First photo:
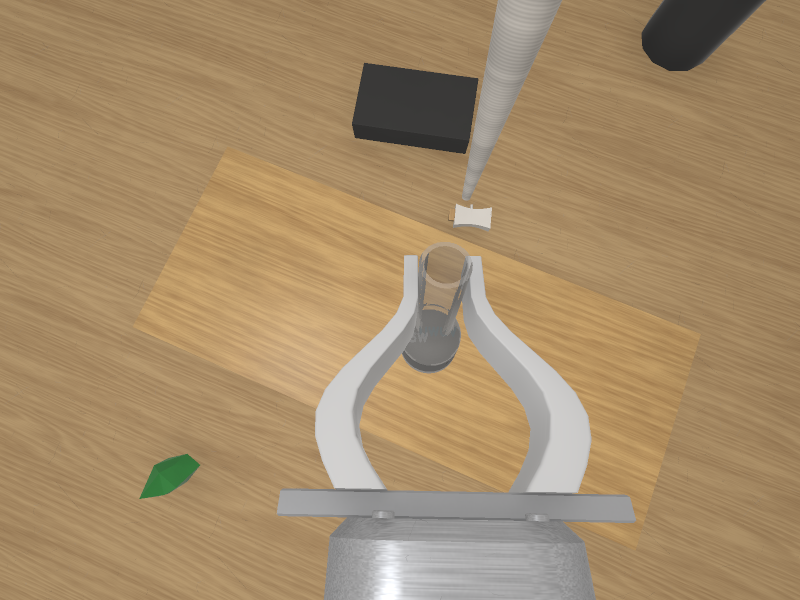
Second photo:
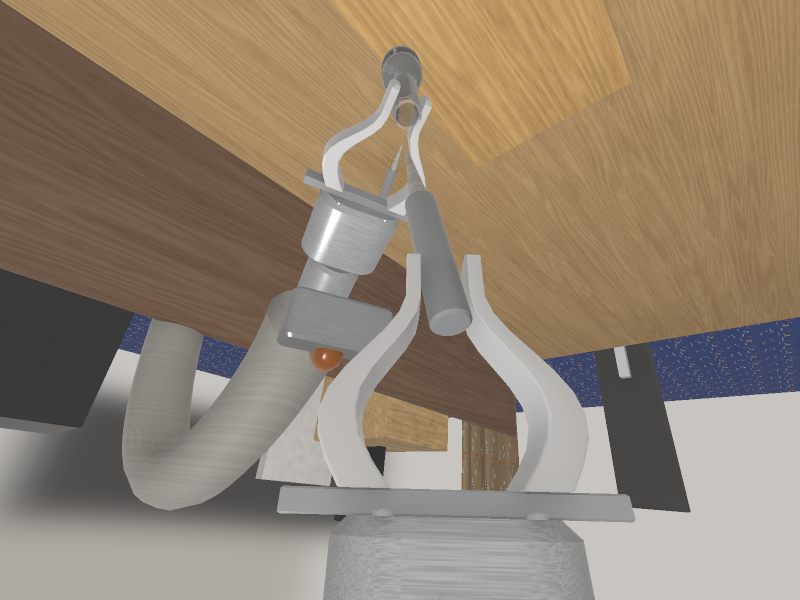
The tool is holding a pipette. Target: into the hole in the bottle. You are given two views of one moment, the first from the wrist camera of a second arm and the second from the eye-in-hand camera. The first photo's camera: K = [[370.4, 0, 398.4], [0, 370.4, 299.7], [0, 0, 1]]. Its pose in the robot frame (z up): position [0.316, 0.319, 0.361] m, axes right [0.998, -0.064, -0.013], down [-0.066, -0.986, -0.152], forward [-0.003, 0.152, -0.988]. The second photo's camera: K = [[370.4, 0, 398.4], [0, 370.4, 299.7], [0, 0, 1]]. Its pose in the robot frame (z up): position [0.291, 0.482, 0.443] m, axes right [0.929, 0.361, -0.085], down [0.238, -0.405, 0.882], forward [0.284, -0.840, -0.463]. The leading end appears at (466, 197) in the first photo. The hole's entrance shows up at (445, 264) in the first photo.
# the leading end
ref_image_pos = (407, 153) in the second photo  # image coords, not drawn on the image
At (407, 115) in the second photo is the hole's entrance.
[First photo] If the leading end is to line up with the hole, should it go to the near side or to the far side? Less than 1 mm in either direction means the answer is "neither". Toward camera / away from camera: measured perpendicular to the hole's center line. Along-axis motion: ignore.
far side

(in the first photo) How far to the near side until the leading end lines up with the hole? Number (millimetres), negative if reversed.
-4.7

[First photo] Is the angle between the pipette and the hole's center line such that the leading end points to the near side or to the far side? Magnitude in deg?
2.4° to the near side

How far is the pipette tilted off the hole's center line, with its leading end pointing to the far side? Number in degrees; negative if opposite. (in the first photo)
-2.4

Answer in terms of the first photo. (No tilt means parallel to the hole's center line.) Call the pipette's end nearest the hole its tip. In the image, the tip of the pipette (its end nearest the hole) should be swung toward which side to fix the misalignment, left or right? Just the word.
right

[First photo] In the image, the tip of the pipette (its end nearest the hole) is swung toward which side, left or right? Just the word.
left

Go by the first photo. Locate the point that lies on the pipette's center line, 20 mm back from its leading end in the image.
(492, 114)

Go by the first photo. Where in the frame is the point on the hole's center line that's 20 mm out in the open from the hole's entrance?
(454, 226)

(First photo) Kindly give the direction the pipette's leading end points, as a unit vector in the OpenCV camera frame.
[-0.06, 0.44, 0.90]

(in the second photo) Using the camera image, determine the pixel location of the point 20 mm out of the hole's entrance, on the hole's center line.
(409, 130)

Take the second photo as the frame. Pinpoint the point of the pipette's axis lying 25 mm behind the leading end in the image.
(413, 178)

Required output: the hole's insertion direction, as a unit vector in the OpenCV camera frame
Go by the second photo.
[-0.04, -0.74, 0.67]

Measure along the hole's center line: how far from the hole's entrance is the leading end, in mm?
37.1 mm

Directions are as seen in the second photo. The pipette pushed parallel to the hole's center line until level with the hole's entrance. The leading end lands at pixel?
(403, 123)

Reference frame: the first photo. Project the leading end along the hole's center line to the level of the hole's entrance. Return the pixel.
(446, 278)
